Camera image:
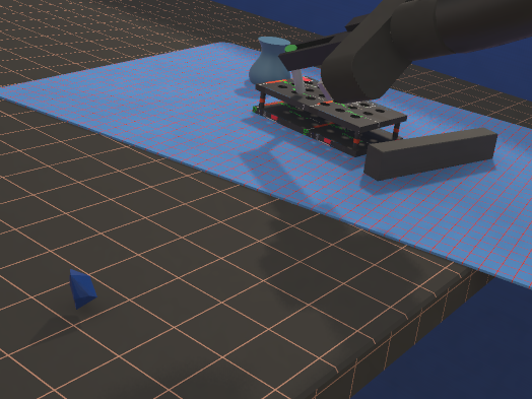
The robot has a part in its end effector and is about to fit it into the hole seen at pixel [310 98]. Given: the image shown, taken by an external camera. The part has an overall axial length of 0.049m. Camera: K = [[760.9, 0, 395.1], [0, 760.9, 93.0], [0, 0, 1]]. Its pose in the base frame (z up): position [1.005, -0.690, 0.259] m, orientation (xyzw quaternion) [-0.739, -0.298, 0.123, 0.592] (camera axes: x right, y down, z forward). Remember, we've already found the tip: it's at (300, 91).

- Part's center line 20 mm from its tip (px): (296, 74)
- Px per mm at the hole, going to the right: 1.1
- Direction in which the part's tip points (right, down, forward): [0.09, 0.75, 0.66]
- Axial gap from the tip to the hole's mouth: 3.5 mm
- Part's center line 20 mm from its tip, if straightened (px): (303, 70)
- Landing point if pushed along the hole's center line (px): (300, 94)
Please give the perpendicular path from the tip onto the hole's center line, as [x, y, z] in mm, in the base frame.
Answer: [11.0, 1.8, 0.0]
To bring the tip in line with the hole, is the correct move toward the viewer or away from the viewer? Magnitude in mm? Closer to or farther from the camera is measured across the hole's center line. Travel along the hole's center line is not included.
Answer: Unclear from this view: somewhere between 16.0 mm toward and 3.0 mm toward. I'd look again from closer, or from another side.
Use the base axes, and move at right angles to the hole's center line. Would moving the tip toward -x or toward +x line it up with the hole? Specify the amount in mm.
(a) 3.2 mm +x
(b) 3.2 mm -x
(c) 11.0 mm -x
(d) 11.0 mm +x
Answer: d
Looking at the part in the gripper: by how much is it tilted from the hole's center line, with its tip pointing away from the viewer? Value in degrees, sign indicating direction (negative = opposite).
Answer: 25
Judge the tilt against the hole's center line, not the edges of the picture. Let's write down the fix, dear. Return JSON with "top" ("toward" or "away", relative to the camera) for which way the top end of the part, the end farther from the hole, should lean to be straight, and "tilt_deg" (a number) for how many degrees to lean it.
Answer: {"top": "away", "tilt_deg": 25}
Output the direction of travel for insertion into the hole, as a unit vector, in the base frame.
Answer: [0.00, 0.00, -1.00]
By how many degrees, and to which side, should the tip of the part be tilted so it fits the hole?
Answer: 16° to the left
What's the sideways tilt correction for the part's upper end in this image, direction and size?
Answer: Right, 16°
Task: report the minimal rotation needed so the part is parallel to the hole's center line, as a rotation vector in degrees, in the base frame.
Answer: [-29, -4, 0]
